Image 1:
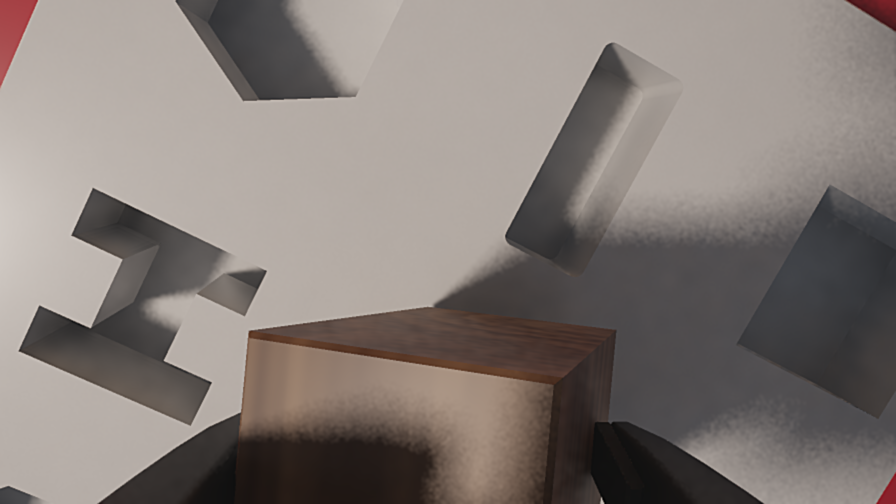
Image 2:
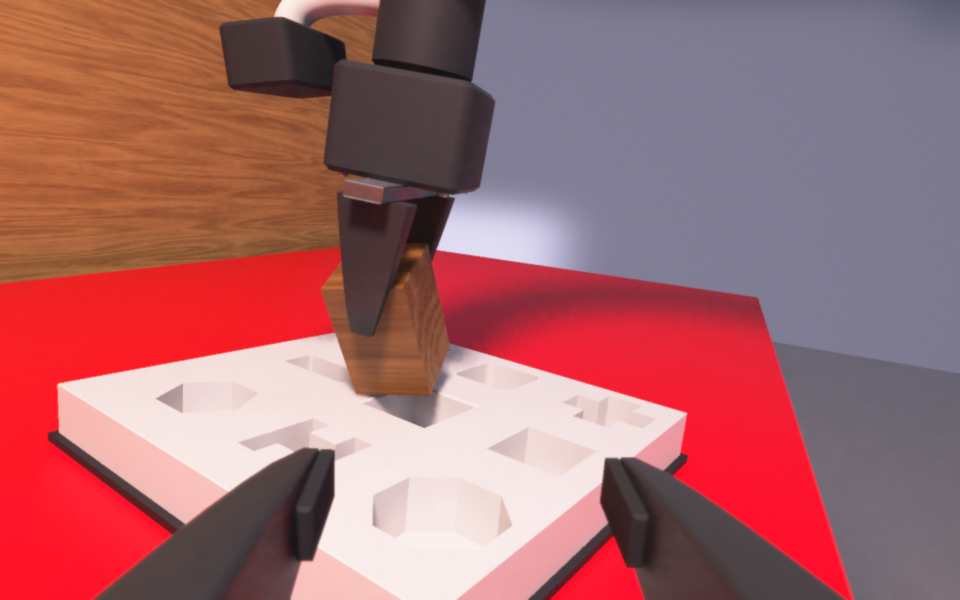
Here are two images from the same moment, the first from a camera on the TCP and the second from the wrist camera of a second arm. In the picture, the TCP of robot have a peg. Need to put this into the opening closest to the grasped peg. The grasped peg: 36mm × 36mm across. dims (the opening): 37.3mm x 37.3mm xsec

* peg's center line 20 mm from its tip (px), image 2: (395, 336)
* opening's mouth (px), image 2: (419, 403)
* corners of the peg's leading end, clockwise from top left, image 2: (382, 346), (448, 347), (429, 396), (358, 393)
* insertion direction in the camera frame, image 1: [-0.08, -0.16, 0.98]
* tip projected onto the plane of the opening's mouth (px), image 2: (403, 391)
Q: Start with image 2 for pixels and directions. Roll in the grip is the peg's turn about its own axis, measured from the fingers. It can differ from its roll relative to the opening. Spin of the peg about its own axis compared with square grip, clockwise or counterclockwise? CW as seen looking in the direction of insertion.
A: clockwise
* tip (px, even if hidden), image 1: (509, 413)
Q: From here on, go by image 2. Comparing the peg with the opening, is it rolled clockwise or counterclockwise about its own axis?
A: counterclockwise
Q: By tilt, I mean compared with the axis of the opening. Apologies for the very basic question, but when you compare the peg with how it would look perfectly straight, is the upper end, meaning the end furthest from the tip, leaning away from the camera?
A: No
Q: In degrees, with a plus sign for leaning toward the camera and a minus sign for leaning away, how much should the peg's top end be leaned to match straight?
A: -22°
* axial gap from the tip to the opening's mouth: 10.8 mm
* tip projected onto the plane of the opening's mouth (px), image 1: (500, 392)
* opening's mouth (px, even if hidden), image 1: (440, 446)
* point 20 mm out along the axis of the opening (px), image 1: (448, 497)
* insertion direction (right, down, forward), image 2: [-0.10, 0.98, 0.19]
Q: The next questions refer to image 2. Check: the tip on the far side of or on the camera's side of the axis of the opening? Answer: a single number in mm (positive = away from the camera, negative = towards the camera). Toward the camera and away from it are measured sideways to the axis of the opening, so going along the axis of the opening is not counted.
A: 14.4
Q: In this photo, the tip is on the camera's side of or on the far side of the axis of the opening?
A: far side
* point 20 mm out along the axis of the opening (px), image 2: (423, 361)
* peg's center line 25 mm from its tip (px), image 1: (469, 445)
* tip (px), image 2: (404, 370)
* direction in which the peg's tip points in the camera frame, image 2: [0.14, 0.83, 0.54]
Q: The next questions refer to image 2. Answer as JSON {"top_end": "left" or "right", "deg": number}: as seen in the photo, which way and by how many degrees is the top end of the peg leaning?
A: {"top_end": "left", "deg": 15}
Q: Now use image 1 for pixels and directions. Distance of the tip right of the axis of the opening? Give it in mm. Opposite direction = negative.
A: 14.8
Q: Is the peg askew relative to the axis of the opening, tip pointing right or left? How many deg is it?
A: 20° right
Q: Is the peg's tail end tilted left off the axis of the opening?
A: yes
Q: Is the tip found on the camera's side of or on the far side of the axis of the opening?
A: camera's side
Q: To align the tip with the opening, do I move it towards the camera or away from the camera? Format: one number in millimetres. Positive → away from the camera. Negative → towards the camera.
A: 7.6
